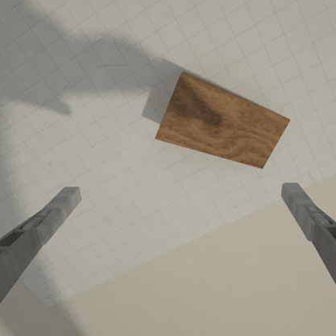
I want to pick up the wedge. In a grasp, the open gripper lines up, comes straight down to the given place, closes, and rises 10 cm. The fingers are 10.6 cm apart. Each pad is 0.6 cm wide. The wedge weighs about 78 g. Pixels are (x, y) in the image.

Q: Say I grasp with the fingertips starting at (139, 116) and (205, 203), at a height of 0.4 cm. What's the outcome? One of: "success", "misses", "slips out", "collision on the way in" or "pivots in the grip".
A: misses
